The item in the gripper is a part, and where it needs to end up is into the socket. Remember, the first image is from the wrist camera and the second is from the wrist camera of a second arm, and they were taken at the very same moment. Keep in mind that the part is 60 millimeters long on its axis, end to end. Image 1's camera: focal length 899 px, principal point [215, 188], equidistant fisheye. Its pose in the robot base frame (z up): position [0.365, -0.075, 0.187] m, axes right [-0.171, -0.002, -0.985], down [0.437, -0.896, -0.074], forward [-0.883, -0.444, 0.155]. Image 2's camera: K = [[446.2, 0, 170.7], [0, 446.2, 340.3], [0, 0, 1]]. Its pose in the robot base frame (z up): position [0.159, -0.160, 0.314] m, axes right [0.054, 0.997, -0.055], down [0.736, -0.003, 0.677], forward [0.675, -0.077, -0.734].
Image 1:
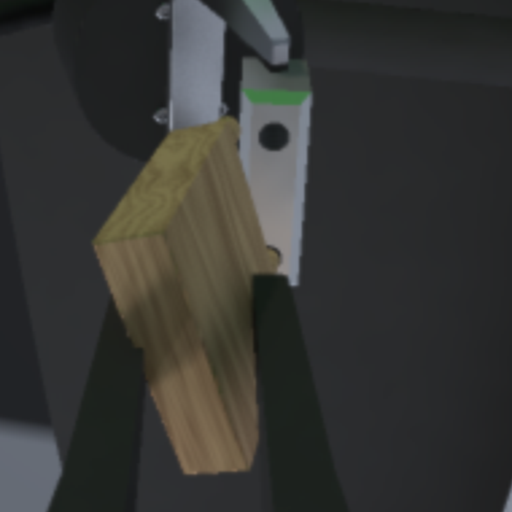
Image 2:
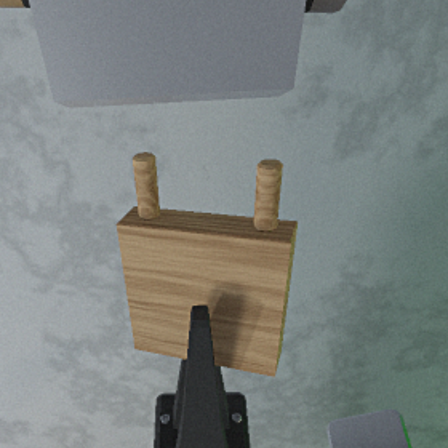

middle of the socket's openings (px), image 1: [270, 199]
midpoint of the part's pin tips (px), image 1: [248, 195]
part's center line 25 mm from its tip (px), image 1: [223, 254]
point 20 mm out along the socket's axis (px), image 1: [271, 244]
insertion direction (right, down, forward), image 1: [0.05, -0.44, 0.90]
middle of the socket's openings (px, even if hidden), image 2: [170, 92]
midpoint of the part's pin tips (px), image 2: [204, 158]
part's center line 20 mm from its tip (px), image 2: [205, 237]
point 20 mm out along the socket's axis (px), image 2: [175, 176]
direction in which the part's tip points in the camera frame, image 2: [-0.06, -0.77, -0.64]
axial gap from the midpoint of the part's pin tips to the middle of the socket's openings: 12.7 mm
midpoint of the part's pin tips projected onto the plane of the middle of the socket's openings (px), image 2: [203, 100]
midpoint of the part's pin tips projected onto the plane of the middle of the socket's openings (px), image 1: [248, 169]

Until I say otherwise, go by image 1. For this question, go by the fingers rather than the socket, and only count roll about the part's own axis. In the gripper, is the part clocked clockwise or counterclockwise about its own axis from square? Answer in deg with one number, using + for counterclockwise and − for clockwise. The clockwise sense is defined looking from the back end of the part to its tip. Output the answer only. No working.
18

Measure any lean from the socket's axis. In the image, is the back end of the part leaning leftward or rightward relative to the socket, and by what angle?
Leftward, 10°

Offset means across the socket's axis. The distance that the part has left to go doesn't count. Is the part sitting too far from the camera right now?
No

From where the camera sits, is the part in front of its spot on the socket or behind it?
in front

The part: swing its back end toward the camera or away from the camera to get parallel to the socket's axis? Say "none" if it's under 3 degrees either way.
none

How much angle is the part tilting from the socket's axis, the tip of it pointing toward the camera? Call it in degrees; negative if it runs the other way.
-1

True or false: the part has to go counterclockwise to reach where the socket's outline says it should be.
False.

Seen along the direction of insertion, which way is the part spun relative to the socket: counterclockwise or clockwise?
It's spun counterclockwise.

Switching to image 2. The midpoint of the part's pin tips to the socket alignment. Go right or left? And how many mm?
7.2 mm left

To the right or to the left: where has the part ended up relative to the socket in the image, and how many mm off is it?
To the right, 7.2 mm
